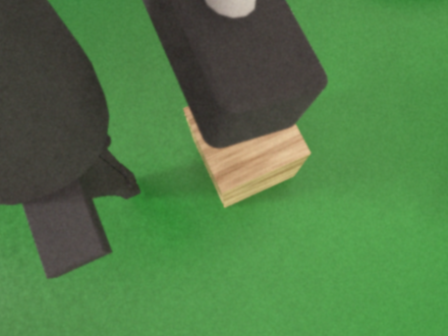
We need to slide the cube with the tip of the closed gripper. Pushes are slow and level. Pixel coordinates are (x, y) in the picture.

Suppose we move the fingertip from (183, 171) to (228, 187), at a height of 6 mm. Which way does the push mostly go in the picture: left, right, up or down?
right

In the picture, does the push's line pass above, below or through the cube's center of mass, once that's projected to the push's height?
Below it

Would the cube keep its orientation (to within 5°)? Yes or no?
No
